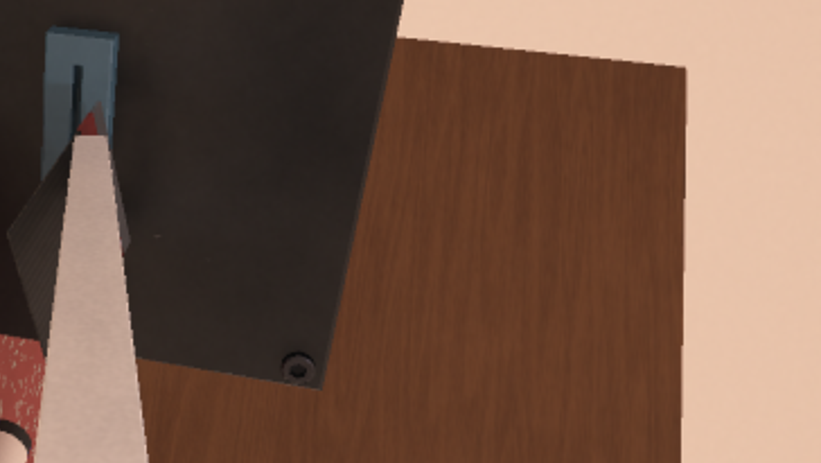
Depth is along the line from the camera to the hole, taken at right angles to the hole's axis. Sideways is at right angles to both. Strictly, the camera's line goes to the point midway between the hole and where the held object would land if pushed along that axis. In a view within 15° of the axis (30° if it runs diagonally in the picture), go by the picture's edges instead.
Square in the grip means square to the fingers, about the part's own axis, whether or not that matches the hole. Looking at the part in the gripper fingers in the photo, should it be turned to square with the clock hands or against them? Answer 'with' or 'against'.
with
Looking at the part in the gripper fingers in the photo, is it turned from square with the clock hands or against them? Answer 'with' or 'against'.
against
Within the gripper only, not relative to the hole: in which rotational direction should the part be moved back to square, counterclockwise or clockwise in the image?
Clockwise
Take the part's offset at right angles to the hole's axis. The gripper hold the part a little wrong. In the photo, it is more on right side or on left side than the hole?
Right side
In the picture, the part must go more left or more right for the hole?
More left
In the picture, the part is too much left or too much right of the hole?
Too much right
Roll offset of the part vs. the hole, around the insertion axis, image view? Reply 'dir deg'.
ccw 12
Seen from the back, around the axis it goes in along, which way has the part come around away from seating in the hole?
Counterclockwise
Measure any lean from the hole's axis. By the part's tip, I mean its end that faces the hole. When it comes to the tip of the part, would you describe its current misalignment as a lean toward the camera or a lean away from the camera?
Toward
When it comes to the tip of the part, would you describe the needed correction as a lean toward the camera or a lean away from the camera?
Away
